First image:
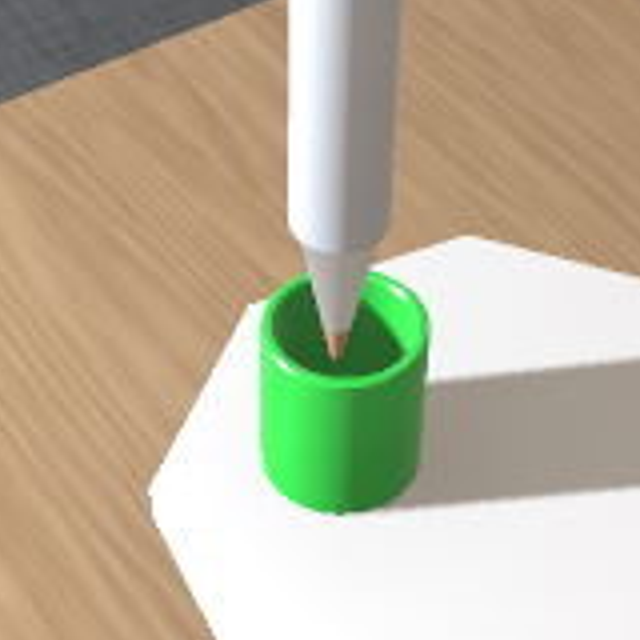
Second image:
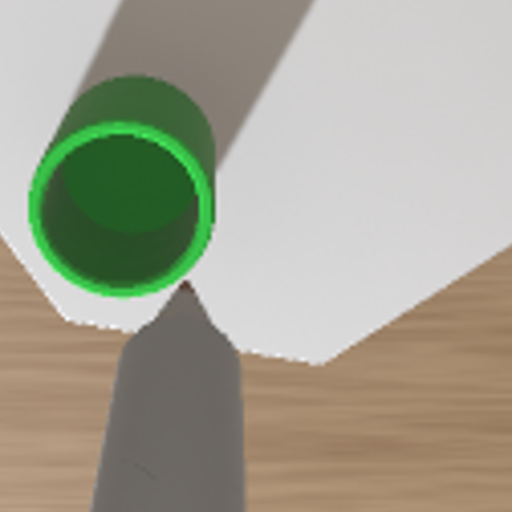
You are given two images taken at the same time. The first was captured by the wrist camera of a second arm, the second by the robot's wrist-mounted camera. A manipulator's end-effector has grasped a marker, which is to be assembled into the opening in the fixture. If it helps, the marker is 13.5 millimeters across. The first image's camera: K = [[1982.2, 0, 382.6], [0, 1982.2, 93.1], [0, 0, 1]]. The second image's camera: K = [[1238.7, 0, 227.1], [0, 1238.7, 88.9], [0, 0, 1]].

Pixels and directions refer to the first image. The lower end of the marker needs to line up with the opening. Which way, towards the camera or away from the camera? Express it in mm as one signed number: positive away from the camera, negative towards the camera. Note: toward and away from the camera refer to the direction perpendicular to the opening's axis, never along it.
12
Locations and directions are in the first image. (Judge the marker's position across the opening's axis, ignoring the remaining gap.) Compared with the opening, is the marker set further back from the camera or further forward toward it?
Further forward
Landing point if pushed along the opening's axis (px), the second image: (187, 269)
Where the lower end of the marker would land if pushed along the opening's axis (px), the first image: (335, 383)
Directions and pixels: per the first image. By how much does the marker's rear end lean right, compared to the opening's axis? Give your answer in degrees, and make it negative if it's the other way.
0
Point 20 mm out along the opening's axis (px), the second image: (107, 264)
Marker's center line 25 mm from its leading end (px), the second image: (179, 371)
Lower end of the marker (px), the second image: (186, 285)
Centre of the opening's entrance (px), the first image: (345, 323)
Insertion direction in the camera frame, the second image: [-0.01, -0.21, 0.98]
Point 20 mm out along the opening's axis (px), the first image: (349, 222)
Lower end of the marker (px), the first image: (336, 355)
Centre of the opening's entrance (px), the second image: (121, 210)
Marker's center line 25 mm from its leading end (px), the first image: (339, 222)
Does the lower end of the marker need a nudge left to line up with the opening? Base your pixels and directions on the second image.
Yes
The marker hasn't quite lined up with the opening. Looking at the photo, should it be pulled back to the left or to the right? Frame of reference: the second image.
It should be pulled back to the left.
